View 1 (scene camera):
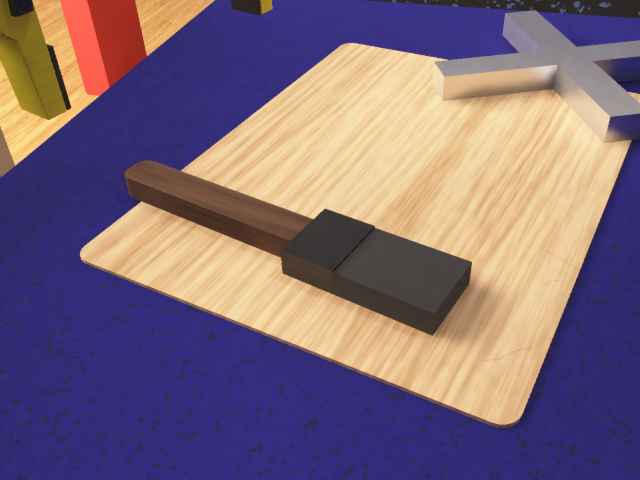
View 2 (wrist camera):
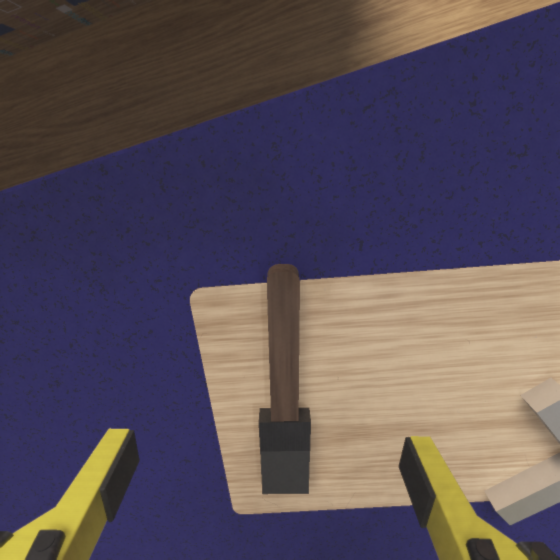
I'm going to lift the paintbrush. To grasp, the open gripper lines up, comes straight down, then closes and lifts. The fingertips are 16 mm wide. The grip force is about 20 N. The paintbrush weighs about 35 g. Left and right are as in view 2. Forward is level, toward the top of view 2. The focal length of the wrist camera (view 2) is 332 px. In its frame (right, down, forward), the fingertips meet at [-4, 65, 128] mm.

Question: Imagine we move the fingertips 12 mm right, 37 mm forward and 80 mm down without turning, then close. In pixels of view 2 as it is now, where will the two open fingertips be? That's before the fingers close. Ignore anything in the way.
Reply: [203, 277] and [383, 283]

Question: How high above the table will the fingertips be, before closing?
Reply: 4 mm

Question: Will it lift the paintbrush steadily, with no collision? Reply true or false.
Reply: true
